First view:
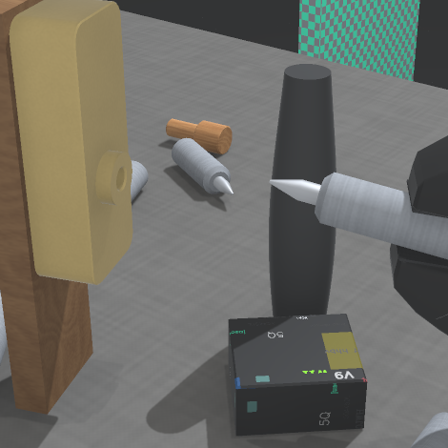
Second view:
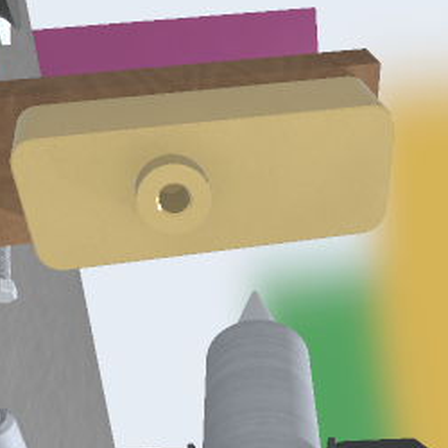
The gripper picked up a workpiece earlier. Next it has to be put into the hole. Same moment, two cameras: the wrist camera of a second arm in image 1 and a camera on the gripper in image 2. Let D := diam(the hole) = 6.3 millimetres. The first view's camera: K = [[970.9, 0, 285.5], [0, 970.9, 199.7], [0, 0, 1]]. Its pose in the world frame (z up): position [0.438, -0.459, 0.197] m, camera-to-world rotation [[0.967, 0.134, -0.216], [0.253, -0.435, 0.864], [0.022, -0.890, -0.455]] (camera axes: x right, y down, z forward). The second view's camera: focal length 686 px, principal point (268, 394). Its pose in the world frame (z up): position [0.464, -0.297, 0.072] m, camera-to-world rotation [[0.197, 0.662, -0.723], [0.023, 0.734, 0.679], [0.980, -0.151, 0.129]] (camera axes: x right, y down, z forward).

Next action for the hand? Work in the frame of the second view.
Tilt the workpiece's back end 9 degrees right, pivoting on its tip. Move the workpiece 9.2 mm left and 4.6 mm to the far side. Then slide it straight in.
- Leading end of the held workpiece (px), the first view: (269, 181)
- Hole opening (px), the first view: (121, 178)
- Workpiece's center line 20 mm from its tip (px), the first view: (343, 202)
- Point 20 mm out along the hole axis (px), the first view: (188, 188)
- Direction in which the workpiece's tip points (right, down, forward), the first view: [-0.95, -0.27, 0.14]
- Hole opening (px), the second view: (174, 200)
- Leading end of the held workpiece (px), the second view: (254, 293)
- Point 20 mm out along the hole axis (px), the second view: (185, 250)
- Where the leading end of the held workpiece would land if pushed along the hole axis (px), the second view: (213, 167)
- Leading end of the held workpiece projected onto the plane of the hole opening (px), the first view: (111, 160)
